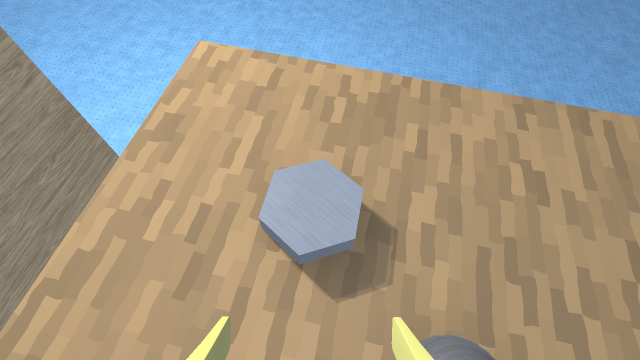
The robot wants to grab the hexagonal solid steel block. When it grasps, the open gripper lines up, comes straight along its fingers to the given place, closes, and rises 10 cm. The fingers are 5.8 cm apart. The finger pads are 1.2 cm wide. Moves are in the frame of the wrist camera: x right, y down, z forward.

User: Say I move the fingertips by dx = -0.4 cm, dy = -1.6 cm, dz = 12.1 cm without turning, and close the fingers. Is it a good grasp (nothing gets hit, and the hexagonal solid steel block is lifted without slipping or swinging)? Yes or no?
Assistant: No

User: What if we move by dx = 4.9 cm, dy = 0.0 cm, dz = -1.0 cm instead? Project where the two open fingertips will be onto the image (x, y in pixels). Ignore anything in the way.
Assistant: (372, 345) and (547, 345)

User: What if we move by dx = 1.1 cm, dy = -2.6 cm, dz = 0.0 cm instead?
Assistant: (260, 256) and (421, 258)
